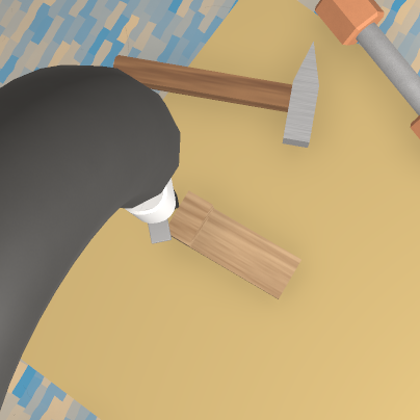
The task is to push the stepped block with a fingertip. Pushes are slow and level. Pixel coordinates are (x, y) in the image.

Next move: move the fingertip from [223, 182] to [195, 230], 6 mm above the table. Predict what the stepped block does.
It slides, and turns counterclockwise by about 30° (seen from above).
